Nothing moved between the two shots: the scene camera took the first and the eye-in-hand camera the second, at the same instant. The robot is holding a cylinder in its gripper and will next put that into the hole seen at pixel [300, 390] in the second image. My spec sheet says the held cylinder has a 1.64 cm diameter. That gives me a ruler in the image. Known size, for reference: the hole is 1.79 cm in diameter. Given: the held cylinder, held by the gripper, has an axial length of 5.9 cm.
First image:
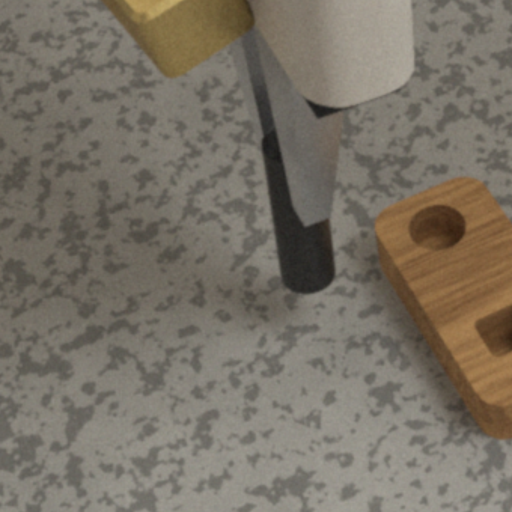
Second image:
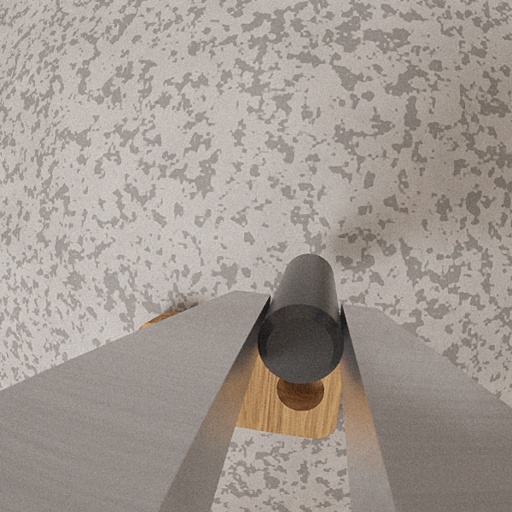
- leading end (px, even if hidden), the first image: (308, 277)
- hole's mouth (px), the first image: (437, 227)
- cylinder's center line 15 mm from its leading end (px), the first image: (304, 244)
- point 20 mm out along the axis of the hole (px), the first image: (433, 186)
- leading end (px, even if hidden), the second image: (309, 277)
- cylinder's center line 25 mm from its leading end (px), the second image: (306, 298)
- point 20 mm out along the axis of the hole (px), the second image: (294, 416)
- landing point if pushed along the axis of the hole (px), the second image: (310, 274)
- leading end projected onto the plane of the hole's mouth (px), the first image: (310, 286)

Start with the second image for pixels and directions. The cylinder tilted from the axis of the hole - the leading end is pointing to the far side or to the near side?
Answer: near side

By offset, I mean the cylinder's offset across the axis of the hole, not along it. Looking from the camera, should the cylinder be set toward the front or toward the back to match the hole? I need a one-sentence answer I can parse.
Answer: It should be set toward the back.

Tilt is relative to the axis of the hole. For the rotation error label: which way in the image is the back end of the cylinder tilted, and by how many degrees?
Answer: Right, 4°

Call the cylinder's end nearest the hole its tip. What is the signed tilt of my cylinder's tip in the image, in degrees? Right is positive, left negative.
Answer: -4°

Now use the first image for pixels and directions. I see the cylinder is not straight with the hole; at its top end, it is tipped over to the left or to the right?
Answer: It is tipped to the right.

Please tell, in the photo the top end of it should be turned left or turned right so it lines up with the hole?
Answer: left
